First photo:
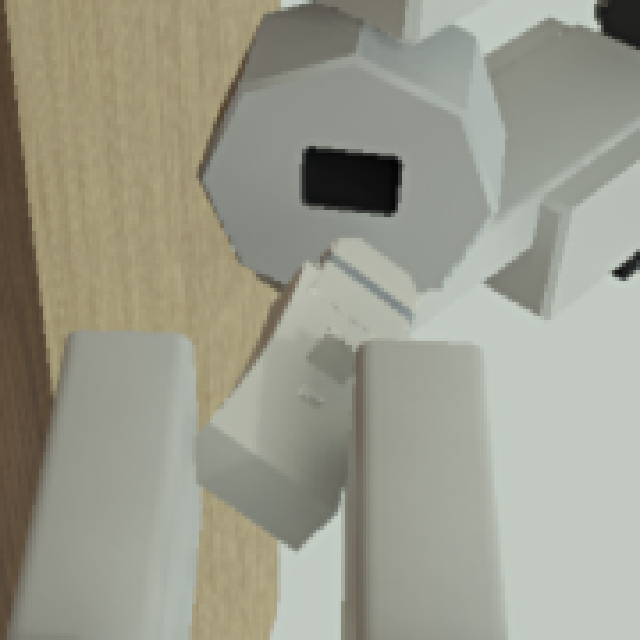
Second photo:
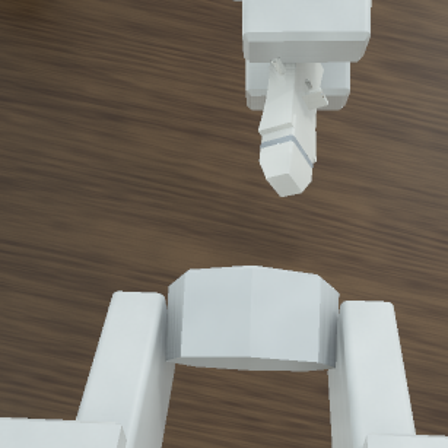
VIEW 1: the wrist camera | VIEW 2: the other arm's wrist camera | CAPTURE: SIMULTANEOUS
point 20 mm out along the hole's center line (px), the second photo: [267, 190]
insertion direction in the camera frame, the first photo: [0.16, -0.72, 0.67]
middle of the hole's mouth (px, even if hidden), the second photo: [263, 286]
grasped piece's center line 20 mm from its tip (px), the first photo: [305, 394]
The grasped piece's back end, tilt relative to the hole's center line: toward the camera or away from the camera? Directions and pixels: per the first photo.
toward
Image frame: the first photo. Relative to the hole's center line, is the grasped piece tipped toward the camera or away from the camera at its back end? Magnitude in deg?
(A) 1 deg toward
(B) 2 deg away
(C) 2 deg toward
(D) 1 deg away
C
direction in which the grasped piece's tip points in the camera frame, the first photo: [0.34, -0.64, 0.68]
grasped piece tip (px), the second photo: [284, 185]
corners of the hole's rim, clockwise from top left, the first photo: [305, 148], [400, 158], [394, 214], [303, 203]
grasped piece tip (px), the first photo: [371, 271]
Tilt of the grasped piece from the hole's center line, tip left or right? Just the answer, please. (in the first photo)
right
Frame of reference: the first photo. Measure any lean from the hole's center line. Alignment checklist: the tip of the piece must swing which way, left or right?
left
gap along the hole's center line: 19 mm
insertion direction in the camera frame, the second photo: [-0.04, 0.99, -0.10]
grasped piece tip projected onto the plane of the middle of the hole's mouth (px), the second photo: [280, 281]
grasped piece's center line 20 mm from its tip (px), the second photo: [292, 102]
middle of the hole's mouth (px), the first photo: [350, 181]
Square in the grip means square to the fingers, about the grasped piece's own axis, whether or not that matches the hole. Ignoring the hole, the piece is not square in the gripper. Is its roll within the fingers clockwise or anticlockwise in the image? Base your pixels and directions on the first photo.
Clockwise
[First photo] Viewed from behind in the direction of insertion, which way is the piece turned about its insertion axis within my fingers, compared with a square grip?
Clockwise
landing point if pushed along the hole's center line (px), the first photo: [392, 161]
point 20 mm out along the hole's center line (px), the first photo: [324, 296]
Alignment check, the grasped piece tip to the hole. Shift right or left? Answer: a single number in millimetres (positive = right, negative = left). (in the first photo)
-4
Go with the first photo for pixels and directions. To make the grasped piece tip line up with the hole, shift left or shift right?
left
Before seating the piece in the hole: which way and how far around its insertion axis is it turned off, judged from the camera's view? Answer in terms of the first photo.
clockwise 29°
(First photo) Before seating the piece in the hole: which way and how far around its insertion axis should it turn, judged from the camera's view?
counterclockwise 29°
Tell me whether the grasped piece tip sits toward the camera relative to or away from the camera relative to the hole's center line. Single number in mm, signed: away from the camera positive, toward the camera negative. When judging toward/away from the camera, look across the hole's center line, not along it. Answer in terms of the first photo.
-4
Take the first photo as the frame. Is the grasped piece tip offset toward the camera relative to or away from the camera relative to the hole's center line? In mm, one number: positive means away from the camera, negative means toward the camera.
-4
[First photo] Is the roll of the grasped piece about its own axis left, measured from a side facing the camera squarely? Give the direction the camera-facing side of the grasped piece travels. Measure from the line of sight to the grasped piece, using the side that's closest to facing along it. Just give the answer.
no
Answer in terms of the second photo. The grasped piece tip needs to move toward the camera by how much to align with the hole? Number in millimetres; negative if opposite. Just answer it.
-4
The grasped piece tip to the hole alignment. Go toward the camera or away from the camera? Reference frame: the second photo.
away
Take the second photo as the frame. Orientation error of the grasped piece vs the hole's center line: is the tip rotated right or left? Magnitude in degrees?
left, 3 deg
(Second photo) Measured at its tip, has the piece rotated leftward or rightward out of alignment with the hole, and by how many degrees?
Leftward, 3°
